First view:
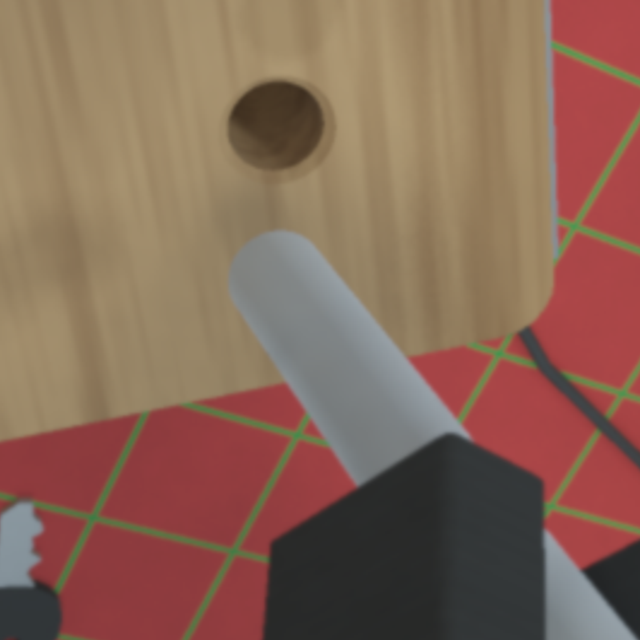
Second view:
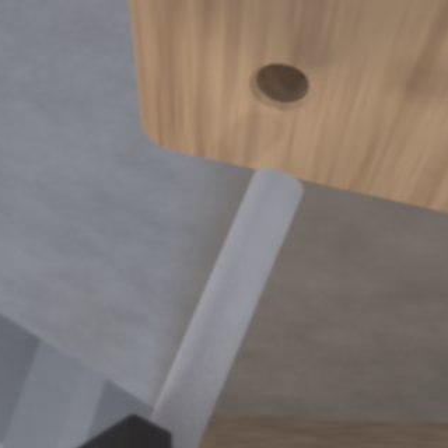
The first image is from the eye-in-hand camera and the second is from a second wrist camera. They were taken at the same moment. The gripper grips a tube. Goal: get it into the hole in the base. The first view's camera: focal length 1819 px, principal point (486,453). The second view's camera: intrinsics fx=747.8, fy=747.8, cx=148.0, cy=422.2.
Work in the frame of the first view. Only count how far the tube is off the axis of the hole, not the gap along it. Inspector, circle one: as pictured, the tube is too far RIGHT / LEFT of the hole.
Left

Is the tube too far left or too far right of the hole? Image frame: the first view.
left

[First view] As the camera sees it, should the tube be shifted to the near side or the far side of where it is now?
the near side

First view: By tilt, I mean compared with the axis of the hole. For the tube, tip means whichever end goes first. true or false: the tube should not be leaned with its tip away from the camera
true

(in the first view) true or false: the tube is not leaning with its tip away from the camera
false

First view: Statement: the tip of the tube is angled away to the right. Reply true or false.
false
